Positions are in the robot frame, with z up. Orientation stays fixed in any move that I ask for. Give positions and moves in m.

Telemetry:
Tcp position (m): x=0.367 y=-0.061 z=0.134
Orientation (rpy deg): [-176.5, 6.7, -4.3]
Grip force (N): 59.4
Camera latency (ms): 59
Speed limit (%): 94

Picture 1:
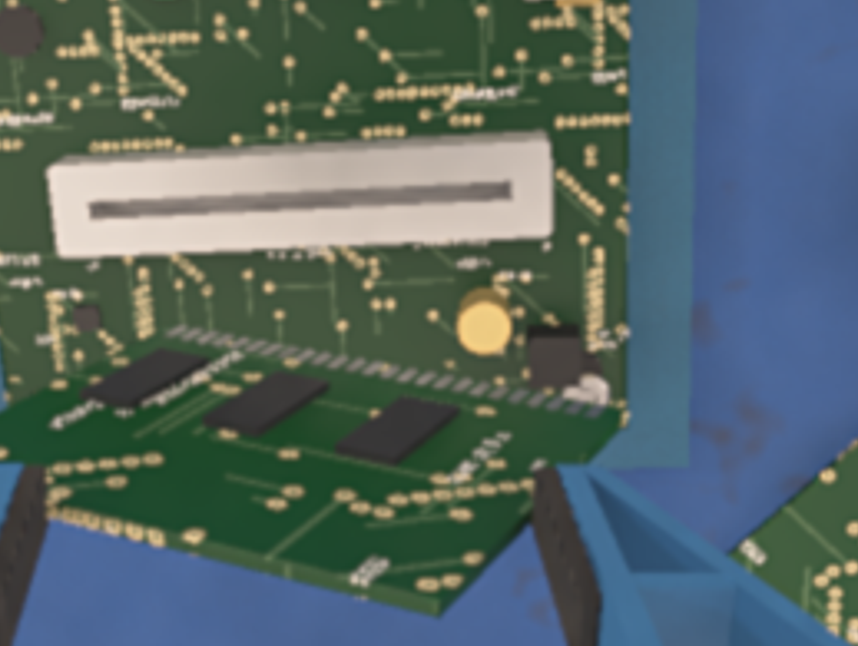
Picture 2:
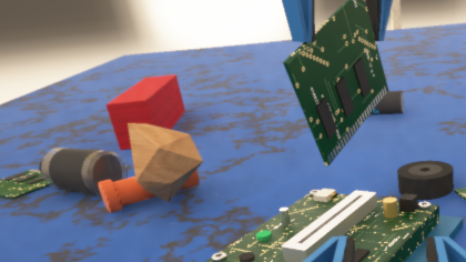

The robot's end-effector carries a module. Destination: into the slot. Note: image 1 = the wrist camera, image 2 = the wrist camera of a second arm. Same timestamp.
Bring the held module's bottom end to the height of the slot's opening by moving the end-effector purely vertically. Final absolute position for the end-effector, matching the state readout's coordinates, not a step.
x=0.367 y=-0.061 z=0.096
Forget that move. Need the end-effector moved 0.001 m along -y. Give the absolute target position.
x=0.367 y=-0.062 z=0.134
